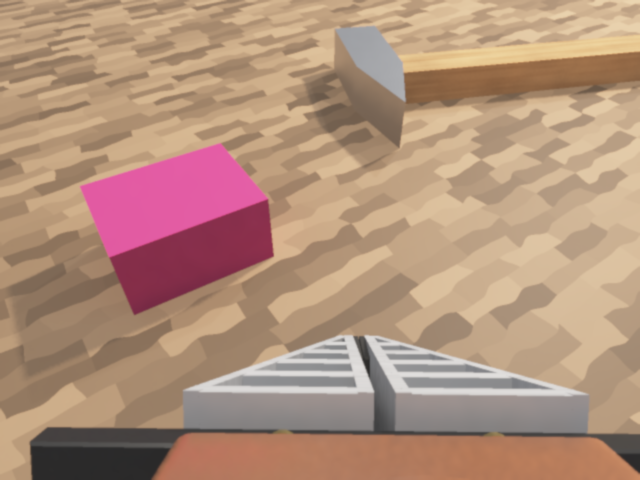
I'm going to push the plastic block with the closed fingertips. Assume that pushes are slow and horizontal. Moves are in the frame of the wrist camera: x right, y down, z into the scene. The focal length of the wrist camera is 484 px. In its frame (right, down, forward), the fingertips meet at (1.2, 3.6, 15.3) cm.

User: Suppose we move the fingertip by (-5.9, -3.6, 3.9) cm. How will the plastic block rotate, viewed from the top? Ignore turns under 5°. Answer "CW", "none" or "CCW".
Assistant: none

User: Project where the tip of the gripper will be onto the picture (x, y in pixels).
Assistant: (201, 239)

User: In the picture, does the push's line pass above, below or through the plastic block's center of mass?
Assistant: Through it
